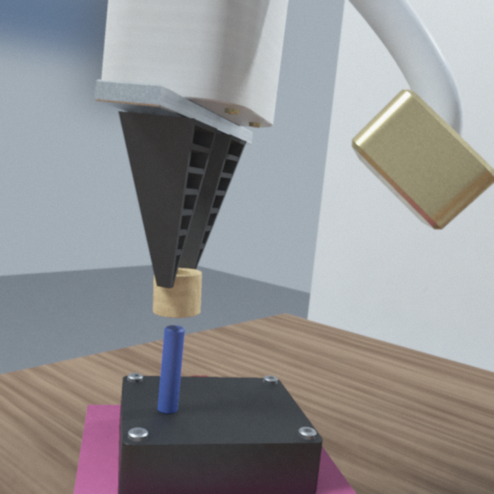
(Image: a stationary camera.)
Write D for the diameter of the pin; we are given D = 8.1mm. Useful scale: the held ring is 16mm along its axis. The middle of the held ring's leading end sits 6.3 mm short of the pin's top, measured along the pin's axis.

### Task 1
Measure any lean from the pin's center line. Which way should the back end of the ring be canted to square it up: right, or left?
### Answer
It should be canted right.

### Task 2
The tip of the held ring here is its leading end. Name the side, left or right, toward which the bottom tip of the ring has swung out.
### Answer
right

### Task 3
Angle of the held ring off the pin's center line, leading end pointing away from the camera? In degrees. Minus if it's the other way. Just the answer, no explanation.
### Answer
0
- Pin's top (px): [174, 327]
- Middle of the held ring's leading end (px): [176, 311]
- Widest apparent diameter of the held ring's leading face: 47 px
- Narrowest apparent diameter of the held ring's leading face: 12 px
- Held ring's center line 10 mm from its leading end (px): [177, 286]
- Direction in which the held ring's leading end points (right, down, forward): [-0.05, 0.99, 0.13]
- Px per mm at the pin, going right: 2.6
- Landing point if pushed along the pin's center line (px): [175, 327]
